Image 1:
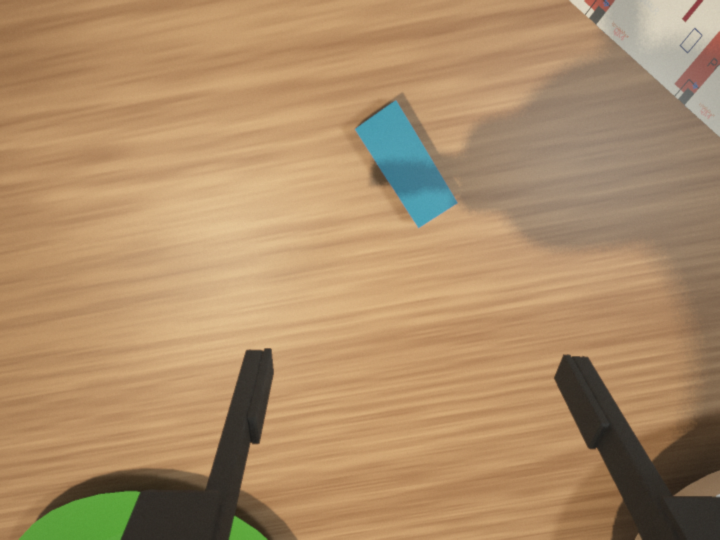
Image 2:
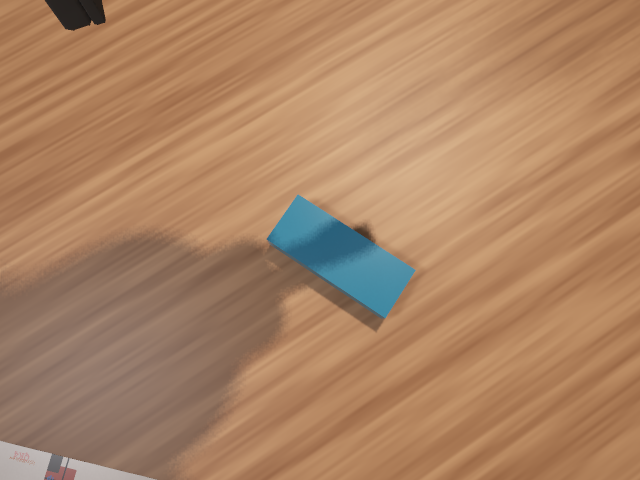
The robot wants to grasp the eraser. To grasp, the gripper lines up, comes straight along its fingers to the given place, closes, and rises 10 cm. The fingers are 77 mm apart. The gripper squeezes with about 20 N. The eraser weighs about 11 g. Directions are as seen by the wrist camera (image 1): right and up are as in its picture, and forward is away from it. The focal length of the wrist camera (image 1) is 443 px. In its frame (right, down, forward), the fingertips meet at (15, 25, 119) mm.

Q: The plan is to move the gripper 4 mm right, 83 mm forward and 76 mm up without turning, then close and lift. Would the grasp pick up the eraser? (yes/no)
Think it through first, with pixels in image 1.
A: Open fingertips: (317, 156) and (485, 161)
Their height above the table: 7 mm
Way in: clear.
The fingers overlap it by 6 mm from their tips.
Width at the pads: 33 mm
Once gripped, the pads press on it about 10° from head-on.
Weight: about 11 g
Center of mass: (406, 165)
The pads can hold that.
Answer: yes

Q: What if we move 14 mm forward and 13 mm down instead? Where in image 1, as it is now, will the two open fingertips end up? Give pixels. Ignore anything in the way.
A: (282, 392) and (537, 397)

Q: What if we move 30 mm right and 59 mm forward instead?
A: (376, 330) and (566, 334)

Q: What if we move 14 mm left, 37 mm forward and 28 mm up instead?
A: (255, 259) and (472, 264)

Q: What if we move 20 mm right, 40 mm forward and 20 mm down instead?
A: (351, 392) and (564, 396)
